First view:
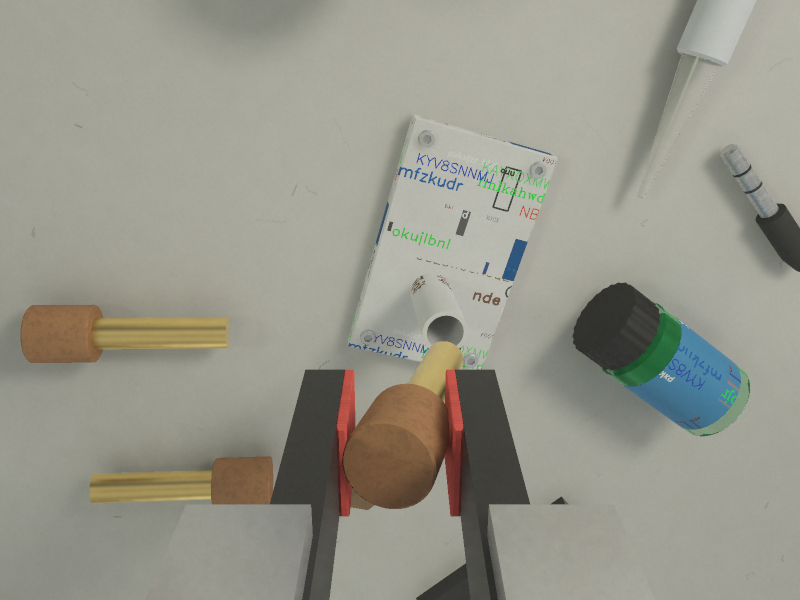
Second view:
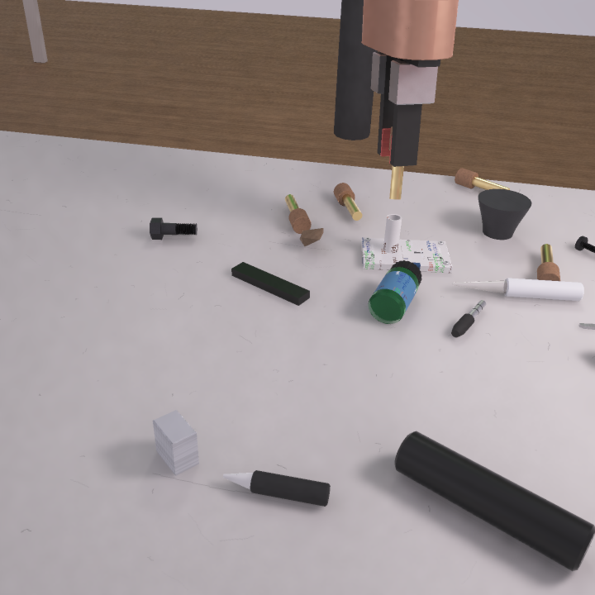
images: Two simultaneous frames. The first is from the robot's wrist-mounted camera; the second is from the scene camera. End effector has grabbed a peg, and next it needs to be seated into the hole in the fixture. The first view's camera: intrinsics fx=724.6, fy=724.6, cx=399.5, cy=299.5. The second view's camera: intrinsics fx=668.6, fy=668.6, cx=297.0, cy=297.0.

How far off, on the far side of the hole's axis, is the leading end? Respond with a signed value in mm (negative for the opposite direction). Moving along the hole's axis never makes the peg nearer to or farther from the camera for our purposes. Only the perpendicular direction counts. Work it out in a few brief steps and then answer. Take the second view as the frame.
The second view: leading end at (395, 198), hole at (394, 217)
The first view: leading end at (444, 359), hole at (445, 332)
Let g be the gap along the axis, d the offset away from the second view's camera, and s the offset to the right in the second view
s ≈ -1.2 mm
In the second view it looks 16.7 mm out along the axis: 0.9 g + 0.44 d = 16.7
In the first view it looks 6.8 mm out along the axis: 0.43 g - 0.61 d - 0.66 s = 6.8
Solving: g = 17.4 mm, d = 2.4 mm
=> 2.4
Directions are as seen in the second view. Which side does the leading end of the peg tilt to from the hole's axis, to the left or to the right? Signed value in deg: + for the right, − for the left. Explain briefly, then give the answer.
Leading end at (395, 198)
20 mm back along its center line: (397, 176)
If it were straight, that would be at (397, 178)
The difference has a component of 0.6 px to the left
At about 1.12 px/mm, that's 0.6 / 1.12 = 0.5 mm
Its back end leans asin(0.5 / 20) = 1° that way, so its leading end points to the right
=> 1
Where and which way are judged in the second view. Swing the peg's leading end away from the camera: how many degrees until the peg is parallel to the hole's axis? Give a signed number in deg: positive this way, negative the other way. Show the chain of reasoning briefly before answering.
If it were straight, the peg would be seen about 65° from end-on
It's seen about 85° from end-on
Its back end leans 85 - 65 = 20° further from the camera, so its leading end points nearer to the camera
=> 20
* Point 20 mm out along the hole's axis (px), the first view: (456, 362)
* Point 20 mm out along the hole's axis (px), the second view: (396, 197)
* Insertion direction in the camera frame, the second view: [-0.03, 0.83, 0.55]
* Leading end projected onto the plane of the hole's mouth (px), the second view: (393, 216)
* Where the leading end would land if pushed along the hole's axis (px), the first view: (436, 333)
